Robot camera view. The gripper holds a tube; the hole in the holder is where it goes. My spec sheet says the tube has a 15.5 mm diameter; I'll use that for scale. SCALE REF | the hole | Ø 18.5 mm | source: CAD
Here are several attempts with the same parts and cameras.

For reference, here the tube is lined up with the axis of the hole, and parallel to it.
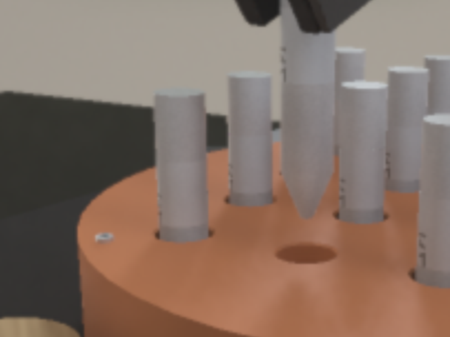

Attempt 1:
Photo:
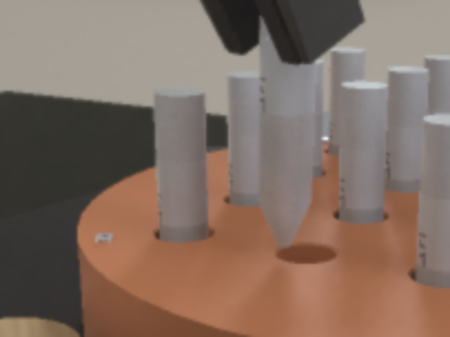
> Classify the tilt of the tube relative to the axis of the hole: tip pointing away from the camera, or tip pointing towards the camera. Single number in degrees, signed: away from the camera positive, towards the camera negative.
2
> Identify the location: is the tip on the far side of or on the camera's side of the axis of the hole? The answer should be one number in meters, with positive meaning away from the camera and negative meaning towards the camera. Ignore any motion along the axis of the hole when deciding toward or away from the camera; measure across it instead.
-0.005
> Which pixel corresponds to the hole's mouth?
[306, 252]
